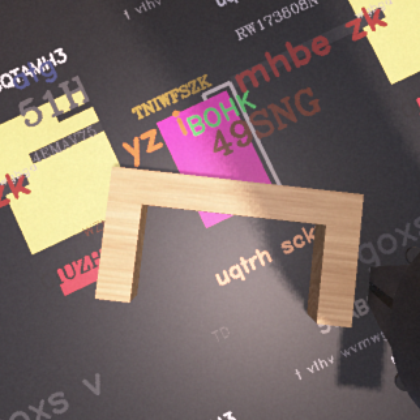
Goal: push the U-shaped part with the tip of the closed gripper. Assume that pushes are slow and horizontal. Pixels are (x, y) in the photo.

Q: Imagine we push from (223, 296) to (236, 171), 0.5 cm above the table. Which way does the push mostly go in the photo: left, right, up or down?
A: up

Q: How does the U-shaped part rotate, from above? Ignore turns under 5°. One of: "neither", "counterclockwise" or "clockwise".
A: neither
